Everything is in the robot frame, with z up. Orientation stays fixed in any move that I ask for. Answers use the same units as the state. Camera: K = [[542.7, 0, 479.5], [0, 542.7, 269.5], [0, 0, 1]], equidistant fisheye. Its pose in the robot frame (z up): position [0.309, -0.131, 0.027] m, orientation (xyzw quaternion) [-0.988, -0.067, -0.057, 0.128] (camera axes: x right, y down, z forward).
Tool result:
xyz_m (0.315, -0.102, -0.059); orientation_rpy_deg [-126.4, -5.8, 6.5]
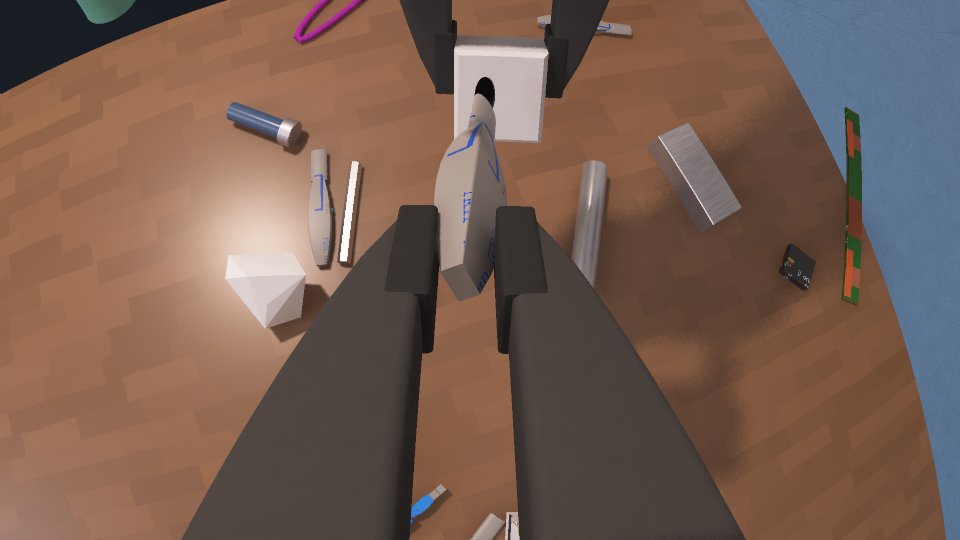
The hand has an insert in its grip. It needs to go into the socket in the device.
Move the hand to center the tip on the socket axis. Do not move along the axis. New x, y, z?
(0.315, -0.104, -0.061)
